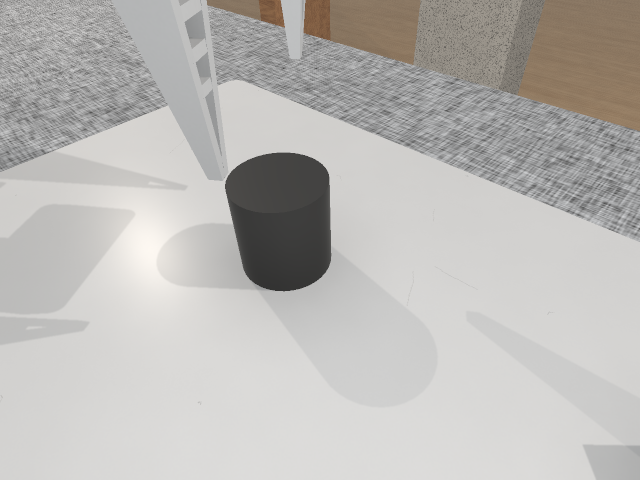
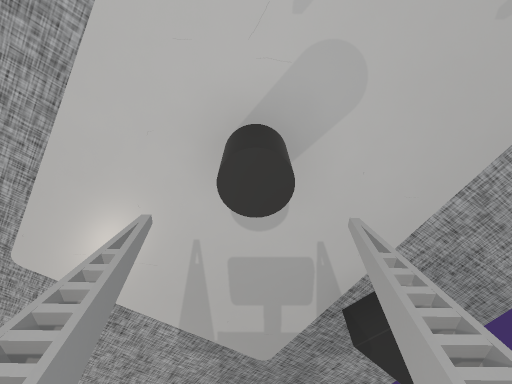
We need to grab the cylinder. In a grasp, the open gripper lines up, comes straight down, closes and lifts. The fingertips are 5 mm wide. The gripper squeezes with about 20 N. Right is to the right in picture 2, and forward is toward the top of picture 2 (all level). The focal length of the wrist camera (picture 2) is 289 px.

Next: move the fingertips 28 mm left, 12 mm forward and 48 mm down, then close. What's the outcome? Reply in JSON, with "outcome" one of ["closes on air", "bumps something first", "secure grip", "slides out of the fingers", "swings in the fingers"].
{"outcome": "bumps something first"}
